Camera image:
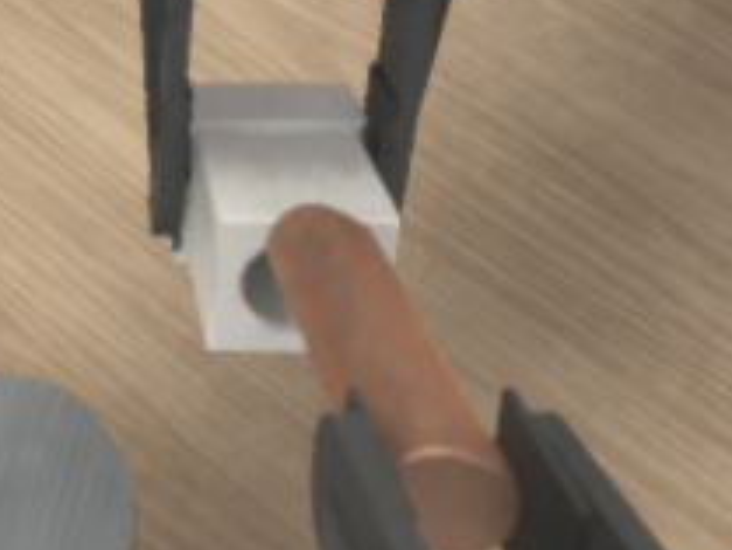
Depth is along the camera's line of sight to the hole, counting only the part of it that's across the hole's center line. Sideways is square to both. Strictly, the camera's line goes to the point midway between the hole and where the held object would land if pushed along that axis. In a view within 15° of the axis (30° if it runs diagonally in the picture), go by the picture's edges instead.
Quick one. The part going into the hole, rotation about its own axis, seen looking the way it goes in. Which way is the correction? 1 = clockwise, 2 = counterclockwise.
2

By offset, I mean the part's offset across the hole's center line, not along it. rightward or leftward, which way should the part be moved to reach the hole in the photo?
leftward

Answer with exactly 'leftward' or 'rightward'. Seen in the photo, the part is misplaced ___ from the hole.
rightward

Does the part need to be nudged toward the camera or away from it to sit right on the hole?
Away from it

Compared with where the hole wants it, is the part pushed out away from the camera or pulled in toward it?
Pulled in

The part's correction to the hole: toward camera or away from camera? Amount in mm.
Away from camera, 4 mm.

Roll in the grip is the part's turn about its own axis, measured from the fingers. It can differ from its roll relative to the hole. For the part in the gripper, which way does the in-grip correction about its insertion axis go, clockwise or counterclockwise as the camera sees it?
counterclockwise

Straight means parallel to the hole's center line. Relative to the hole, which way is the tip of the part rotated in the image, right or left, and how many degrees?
Left, 2 degrees

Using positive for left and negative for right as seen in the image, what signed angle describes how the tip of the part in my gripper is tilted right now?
2°
